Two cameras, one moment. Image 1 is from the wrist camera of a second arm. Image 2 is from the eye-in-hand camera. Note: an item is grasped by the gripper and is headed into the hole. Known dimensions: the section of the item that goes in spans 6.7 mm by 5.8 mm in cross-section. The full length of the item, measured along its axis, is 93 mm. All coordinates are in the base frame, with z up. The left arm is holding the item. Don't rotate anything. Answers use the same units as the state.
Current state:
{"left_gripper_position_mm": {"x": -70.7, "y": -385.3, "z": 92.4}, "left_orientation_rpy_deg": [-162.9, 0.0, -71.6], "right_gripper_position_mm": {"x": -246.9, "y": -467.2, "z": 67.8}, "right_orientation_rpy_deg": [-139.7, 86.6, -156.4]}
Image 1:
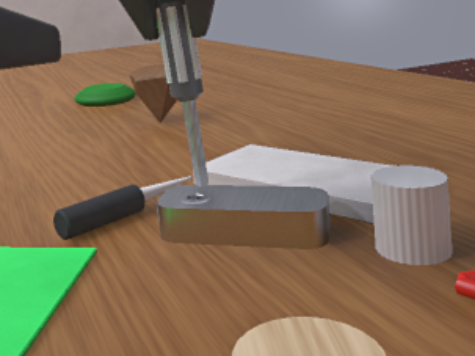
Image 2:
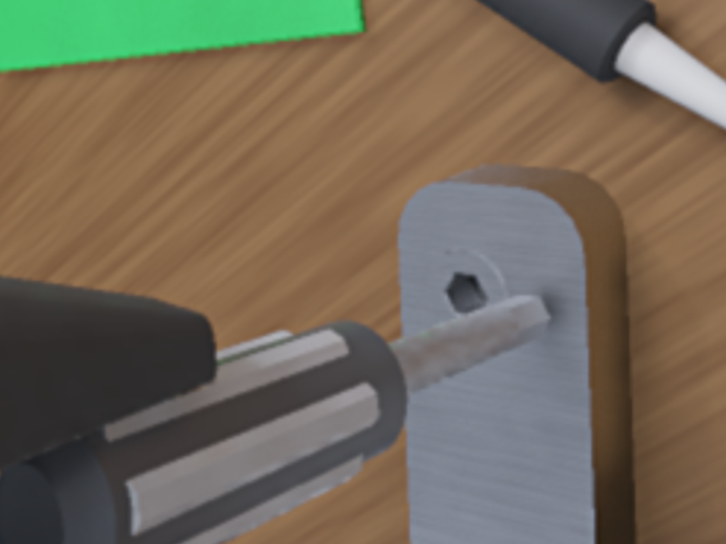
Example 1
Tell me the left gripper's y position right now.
-385.3 mm
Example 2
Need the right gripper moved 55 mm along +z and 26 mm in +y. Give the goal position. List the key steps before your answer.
Now at {"x": -246.9, "y": -467.2, "z": 67.8}
Move by {"x": 0.0, "y": 26.0, "z": 55.0}
x: -246.9 + 0.0 = -246.9
y: -467.2 + 26.0 = -441.2
z: 67.8 + 55.0 = 122.8
=> {"x": -246.9, "y": -441.2, "z": 122.8}
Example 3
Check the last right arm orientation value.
[-139.7, 86.6, -156.4]
